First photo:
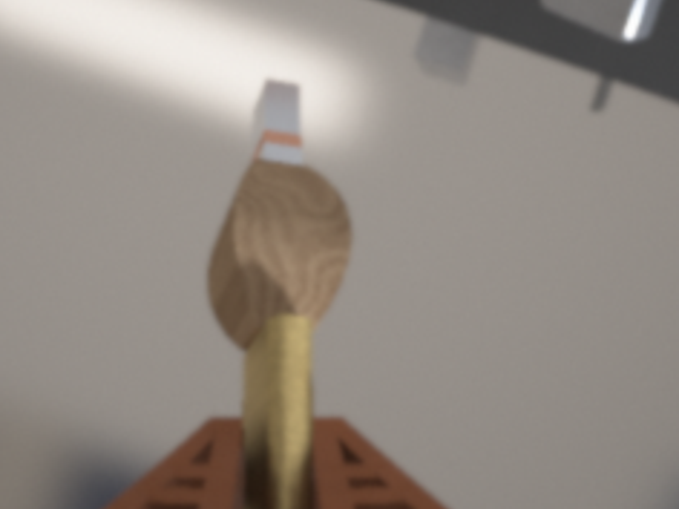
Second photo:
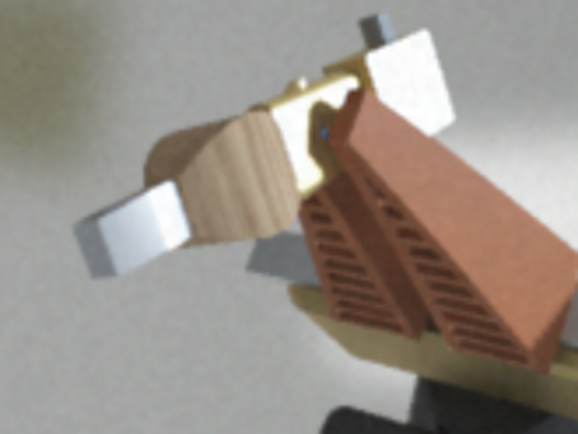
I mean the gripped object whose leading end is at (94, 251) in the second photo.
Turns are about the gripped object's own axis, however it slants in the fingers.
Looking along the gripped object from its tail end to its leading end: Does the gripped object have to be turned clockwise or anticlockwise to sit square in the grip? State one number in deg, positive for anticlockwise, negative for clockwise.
+15
